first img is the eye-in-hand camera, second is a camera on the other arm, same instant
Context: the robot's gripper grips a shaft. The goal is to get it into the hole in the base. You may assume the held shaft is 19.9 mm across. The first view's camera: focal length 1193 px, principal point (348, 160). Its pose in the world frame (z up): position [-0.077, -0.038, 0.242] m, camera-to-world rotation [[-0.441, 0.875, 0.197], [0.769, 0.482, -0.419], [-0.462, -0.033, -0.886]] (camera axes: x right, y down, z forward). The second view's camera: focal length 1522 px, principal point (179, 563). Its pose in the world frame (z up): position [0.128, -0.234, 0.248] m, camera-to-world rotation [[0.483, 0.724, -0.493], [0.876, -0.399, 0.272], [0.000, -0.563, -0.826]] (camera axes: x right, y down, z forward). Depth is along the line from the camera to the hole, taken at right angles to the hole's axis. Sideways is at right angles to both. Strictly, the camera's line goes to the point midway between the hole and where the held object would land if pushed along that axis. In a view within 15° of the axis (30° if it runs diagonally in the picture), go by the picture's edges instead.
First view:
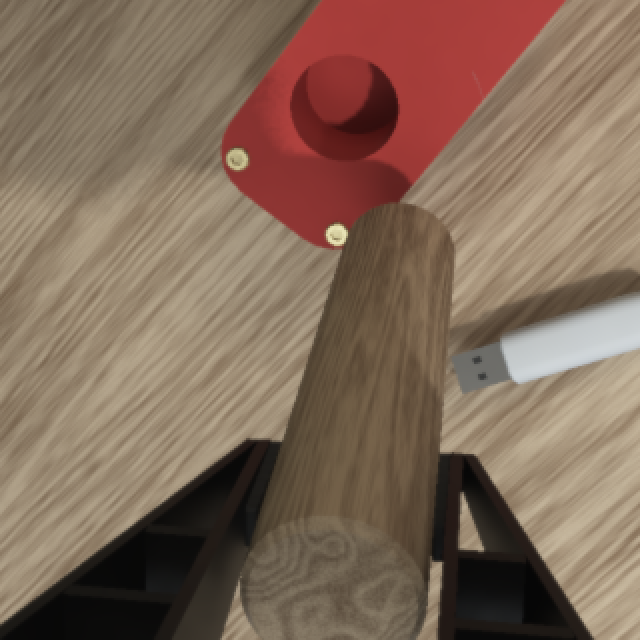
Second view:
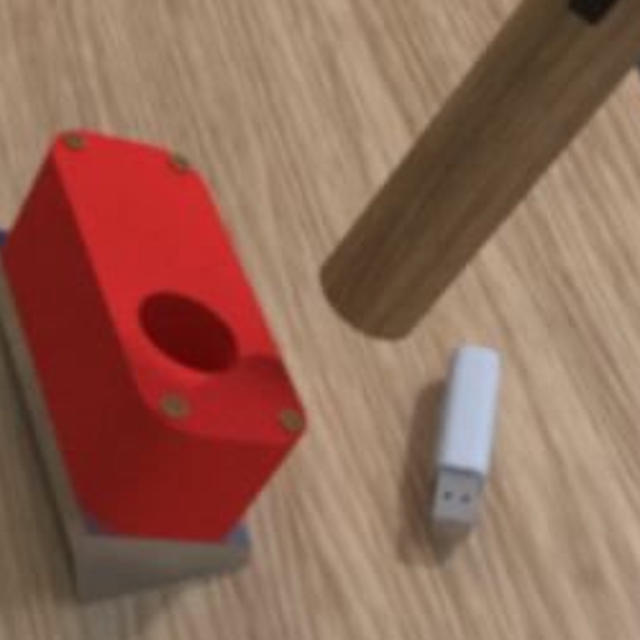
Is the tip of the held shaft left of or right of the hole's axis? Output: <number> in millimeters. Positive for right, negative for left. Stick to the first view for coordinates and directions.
18.3

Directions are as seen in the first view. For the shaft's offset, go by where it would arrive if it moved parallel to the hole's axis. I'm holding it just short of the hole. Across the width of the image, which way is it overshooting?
To the right.

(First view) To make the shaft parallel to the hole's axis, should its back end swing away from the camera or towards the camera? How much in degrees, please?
3° towards

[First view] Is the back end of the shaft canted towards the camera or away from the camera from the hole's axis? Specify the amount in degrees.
3° away

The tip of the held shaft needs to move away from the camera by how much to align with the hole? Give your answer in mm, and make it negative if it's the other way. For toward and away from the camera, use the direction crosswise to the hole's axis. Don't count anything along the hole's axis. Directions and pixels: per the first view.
-16.4

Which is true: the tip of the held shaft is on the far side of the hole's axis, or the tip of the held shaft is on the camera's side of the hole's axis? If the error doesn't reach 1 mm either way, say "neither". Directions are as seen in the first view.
Far side
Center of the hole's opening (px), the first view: (344, 108)
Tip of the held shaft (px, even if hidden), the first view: (399, 253)
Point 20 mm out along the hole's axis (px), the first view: (330, 134)
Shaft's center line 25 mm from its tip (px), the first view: (387, 314)
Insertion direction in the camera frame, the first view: [0.12, -0.27, 0.96]
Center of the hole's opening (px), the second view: (189, 332)
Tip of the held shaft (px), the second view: (363, 303)
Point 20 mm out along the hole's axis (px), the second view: (239, 251)
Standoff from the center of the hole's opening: 20.9 mm
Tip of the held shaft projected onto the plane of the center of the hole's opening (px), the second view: (306, 383)
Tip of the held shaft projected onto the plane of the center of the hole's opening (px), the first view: (407, 216)

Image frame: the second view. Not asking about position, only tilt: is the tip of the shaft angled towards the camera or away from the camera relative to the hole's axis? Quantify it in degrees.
1° away

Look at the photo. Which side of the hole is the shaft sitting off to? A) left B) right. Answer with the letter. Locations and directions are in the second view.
B

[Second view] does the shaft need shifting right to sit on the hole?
no
